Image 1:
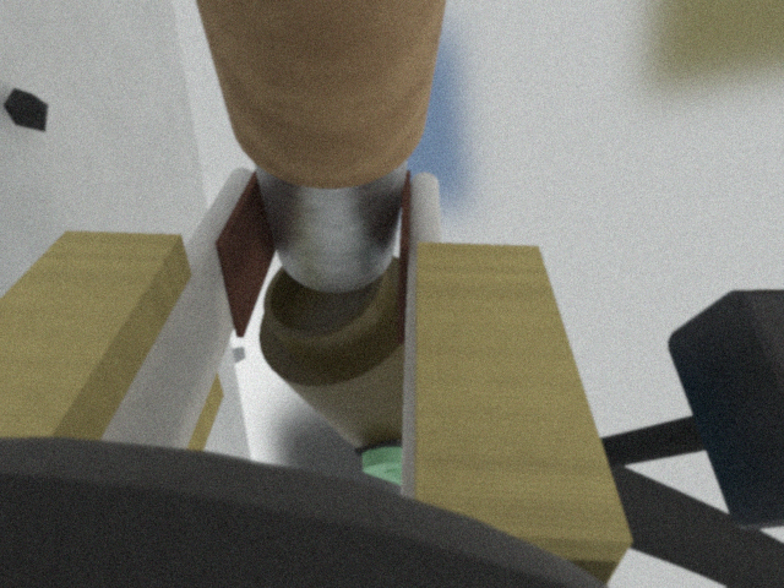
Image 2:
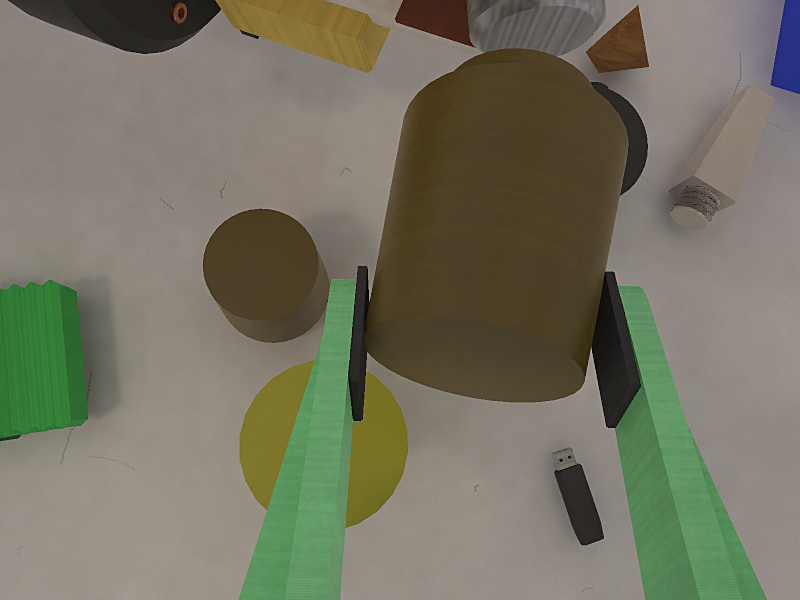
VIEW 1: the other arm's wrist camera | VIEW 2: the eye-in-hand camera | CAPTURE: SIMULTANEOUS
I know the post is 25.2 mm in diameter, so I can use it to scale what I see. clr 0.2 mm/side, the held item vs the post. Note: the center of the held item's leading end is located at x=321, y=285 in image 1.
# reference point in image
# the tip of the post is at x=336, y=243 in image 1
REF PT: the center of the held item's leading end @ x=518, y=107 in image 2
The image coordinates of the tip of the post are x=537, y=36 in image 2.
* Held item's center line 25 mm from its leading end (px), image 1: x=357, y=345
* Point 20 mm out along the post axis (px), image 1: x=338, y=285
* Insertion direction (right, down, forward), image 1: [0.05, -0.42, -0.91]
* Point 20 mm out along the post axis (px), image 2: x=545, y=139
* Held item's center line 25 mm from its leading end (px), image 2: x=497, y=216
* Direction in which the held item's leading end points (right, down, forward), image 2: [0.22, -0.89, 0.40]
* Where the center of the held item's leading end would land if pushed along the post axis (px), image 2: x=513, y=48
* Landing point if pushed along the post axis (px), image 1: x=318, y=259
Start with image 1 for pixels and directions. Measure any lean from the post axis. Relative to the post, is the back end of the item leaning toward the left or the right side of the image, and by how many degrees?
Toward the right side, 18 degrees
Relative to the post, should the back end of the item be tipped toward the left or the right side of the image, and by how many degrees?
Toward the left side, 18 degrees
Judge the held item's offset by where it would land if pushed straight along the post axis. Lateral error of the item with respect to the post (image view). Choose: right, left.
Left
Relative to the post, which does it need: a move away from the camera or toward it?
away
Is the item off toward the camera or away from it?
toward
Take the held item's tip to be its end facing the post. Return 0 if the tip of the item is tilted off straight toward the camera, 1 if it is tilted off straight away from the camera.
1
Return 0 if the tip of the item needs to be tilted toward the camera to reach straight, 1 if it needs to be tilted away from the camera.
0
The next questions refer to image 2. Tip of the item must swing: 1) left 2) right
1
